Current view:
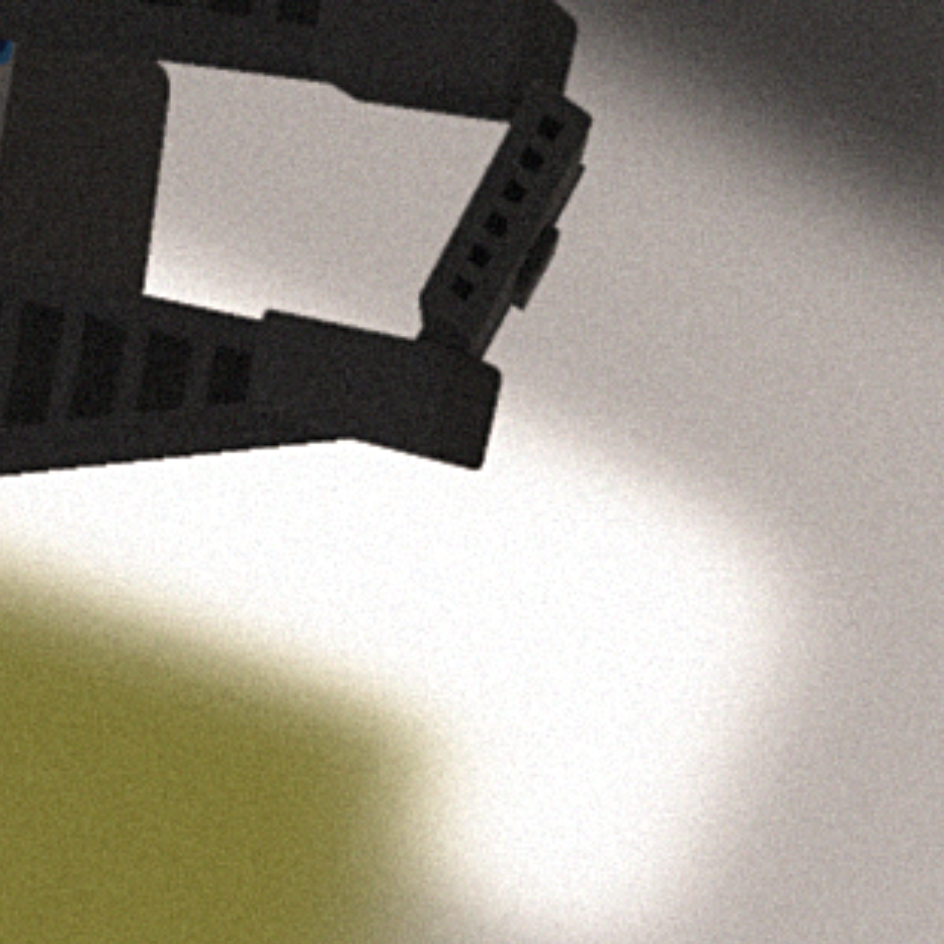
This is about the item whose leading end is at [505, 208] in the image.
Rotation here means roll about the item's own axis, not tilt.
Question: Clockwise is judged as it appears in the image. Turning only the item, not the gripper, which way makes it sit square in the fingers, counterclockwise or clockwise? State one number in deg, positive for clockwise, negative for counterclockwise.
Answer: -15.9

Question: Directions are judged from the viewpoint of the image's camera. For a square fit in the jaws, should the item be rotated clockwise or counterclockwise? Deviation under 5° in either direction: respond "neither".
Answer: counterclockwise

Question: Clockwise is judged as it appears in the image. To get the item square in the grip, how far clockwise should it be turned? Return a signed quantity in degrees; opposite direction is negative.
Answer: -15.9
